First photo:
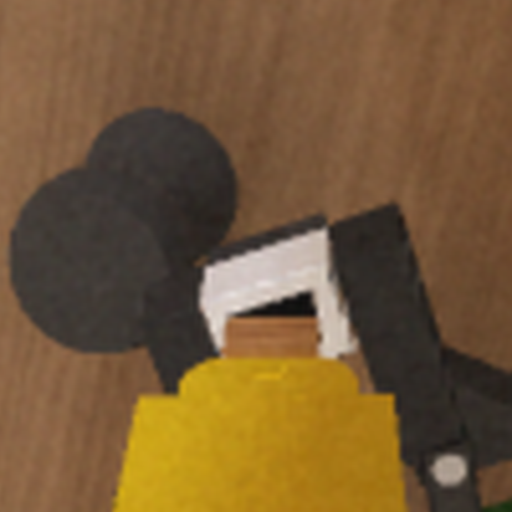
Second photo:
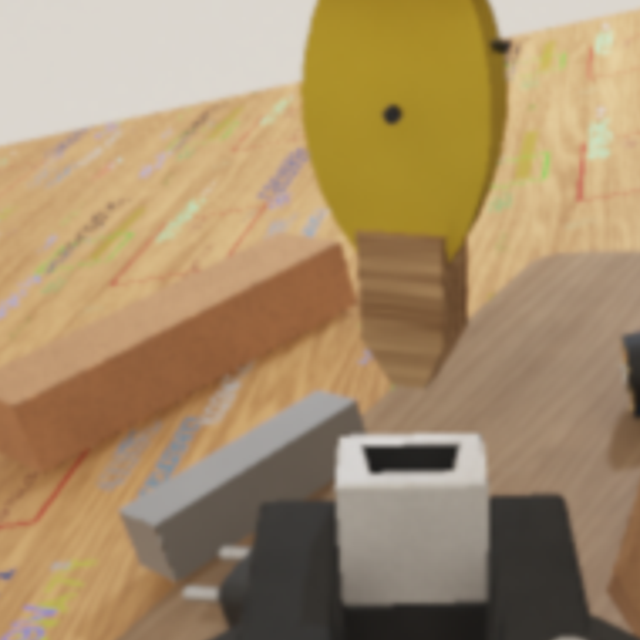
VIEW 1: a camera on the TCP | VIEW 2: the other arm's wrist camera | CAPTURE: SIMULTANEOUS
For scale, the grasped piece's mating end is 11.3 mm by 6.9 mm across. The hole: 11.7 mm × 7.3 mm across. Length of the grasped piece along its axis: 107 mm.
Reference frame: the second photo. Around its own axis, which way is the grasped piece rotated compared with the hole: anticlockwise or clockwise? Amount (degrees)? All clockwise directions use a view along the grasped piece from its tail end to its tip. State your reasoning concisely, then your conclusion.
Across its tip, its midline runs from [392, 379] to [431, 383]
Matched to the hole, that would run from [391, 382] to [432, 381]
So it's rolled about 18° clockwise
Final answer: Clockwise, 18°

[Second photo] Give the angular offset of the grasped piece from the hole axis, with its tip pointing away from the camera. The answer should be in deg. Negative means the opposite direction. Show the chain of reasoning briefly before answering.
Tip at [412, 381]
30 mm back along its center line: [405, 104]
If it were straight, that would be at [405, 104]
The difference has a component of 0.0 px further from the camera
At about 2.23 px/mm, that's 0.0 / 2.23 = 0.0 mm
Its tail end leans asin(0.0 / 30) = 0° that way
Final answer: 0

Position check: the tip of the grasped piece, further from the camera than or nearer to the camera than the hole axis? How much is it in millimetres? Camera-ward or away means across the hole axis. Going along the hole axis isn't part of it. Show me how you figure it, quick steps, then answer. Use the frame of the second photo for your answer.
The second photo: tip at [412, 381], hole at [411, 458]
The first photo: tip at [273, 330], hole at [278, 328]
Let g be the gap along the axis, d the offset away from the second photo's camera, and s the offset to the right in the second photo
s ≈ 0.3 mm
In the second photo it looks 8.5 mm out along the axis: 0.89 g + 0.46 d = 8.5
In the first photo it looks 0.2 mm out along the axis: 0.32 g - 0.89 d - 0.33 s = 0.2
Solving: g = 8.2 mm, d = 2.6 mm
Final answer: Further, 2.6 mm

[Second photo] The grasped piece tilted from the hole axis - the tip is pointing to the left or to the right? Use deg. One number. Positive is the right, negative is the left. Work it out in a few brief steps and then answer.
Tip at [412, 381]
30 mm back along its center line: [405, 104]
If it were straight, that would be at [405, 104]
The difference has a component of 0.0 px to the right
At about 10.05 px/mm, that's 0.0 / 10.05 = 0.0 mm
Its tail end leans asin(0.0 / 30) = 0° that way
Final answer: 0
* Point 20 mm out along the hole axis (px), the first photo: [276, 382]
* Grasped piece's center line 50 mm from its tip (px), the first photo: [265, 491]
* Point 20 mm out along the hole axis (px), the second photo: [406, 289]
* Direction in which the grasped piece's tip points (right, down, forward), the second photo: [0.02, 0.85, 0.52]
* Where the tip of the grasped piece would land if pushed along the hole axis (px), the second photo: [413, 447]
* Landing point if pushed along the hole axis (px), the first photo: [274, 309]
